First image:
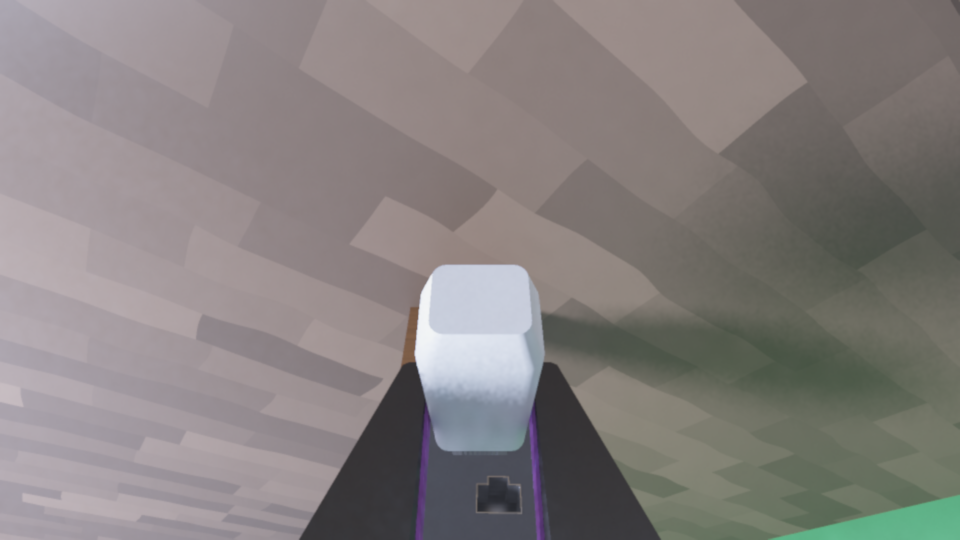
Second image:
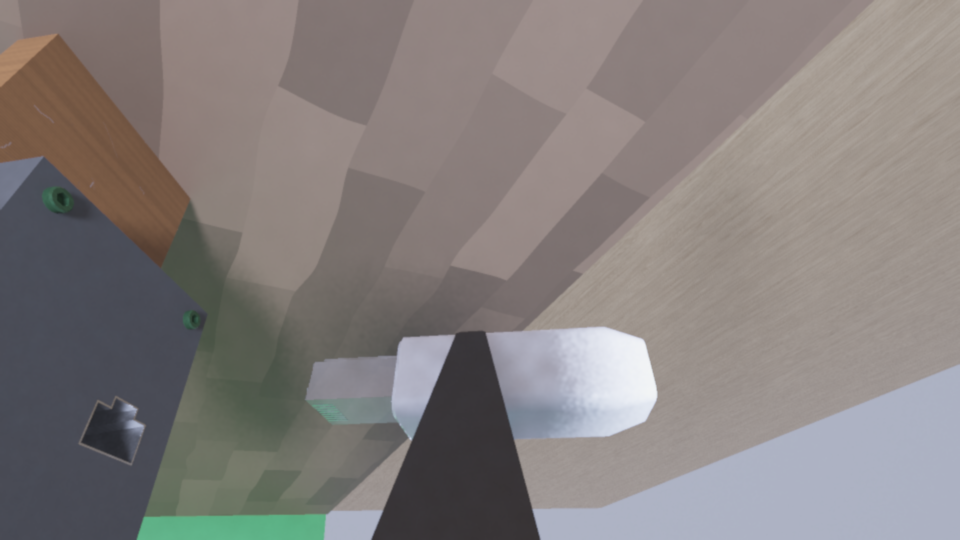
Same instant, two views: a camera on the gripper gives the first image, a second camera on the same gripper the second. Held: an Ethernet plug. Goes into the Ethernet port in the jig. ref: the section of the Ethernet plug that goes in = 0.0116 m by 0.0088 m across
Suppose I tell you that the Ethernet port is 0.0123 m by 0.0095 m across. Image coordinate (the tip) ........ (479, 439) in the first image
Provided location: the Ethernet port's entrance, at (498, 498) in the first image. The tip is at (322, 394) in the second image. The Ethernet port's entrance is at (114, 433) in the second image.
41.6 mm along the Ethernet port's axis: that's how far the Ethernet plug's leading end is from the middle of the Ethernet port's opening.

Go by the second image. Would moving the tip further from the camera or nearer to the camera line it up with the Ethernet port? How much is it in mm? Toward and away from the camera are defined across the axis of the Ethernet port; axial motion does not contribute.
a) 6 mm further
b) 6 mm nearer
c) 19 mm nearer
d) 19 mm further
a

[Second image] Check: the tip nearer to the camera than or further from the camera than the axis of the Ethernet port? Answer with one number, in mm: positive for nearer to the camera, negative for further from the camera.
6
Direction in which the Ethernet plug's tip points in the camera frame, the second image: [-0.99, 0.07, 0.08]
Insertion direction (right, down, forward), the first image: [-0.01, 0.71, 0.71]
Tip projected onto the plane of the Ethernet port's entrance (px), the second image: (86, 432)

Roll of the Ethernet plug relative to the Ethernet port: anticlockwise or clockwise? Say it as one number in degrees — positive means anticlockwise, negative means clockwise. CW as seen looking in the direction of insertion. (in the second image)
1
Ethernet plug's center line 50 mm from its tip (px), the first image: (479, 318)
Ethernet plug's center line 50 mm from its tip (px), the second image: (613, 381)

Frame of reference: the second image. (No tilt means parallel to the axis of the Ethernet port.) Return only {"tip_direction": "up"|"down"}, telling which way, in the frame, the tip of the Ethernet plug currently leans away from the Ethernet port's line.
{"tip_direction": "up"}

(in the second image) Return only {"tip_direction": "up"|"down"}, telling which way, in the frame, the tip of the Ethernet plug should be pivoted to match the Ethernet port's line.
{"tip_direction": "down"}
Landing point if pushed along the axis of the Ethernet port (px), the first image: (478, 504)
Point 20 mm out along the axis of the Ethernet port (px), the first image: (501, 470)
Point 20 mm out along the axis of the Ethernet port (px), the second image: (220, 416)

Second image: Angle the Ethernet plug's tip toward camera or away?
toward
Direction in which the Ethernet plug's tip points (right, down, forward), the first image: [0.00, 0.62, 0.79]
